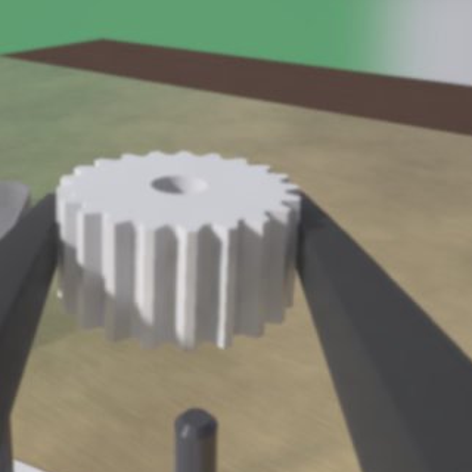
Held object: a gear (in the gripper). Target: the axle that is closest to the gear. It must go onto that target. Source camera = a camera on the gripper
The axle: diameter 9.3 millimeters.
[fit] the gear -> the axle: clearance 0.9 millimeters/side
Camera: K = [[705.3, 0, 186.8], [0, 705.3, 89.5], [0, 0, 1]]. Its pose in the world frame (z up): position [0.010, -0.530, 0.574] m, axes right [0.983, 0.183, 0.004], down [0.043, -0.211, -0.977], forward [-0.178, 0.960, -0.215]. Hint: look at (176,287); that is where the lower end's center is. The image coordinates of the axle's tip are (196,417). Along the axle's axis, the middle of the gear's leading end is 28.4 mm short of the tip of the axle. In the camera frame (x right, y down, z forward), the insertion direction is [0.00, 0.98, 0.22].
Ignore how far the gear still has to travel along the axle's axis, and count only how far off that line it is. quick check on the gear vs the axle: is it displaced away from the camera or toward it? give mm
away from the camera, 2.4 mm

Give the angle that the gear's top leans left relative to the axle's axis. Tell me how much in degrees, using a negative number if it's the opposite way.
-1.3

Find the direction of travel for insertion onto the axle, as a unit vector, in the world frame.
[0.00, 0.00, -1.00]

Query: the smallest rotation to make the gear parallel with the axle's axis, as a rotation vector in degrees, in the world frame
[2, -1, 0]

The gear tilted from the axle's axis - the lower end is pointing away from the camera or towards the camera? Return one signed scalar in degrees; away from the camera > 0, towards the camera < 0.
-1.5

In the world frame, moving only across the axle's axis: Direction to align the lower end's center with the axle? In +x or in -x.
+x

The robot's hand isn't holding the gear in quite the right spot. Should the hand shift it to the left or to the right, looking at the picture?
It should shift it to the right.

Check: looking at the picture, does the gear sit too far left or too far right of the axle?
Too far left

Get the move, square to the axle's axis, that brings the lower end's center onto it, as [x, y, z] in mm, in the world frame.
[4.5, -1.6, 0.0]
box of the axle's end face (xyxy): [181, 407, 210, 427]
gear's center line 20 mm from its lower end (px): (178,193)
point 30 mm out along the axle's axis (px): (196,285)
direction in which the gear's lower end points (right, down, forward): [-0.03, 0.98, 0.19]
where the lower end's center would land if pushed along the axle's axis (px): (176,409)
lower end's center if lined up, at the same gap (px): (196,293)
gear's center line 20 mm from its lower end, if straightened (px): (176,194)
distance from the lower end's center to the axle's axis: 4.8 mm
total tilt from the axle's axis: 2.0 degrees
